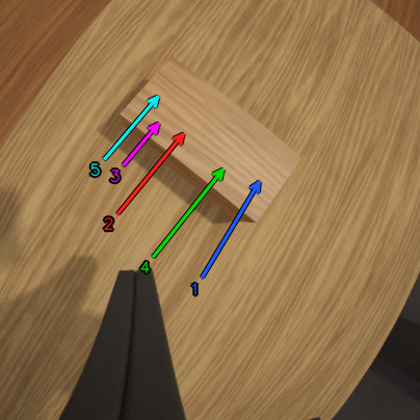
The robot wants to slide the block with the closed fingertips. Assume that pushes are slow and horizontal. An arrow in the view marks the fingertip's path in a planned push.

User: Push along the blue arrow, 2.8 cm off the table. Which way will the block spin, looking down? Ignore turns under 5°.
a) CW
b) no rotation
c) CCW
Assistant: c
